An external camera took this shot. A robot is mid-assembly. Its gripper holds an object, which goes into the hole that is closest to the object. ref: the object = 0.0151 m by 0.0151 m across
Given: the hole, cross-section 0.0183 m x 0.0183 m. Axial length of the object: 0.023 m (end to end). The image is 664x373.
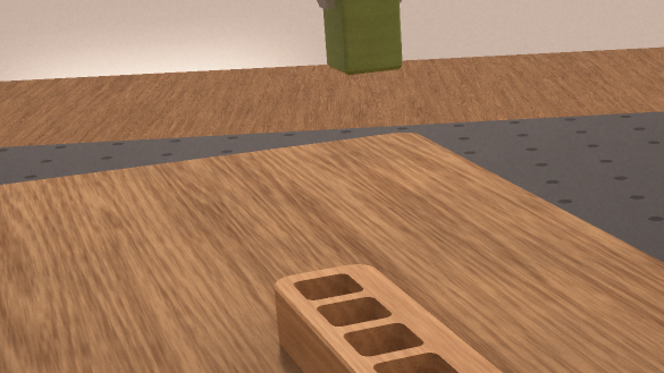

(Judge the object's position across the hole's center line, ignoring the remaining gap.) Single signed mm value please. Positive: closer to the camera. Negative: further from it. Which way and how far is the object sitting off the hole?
-1.2
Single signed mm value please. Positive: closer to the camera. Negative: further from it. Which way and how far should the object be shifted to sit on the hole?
1.2
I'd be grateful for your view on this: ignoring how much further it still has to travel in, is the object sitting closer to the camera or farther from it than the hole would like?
farther
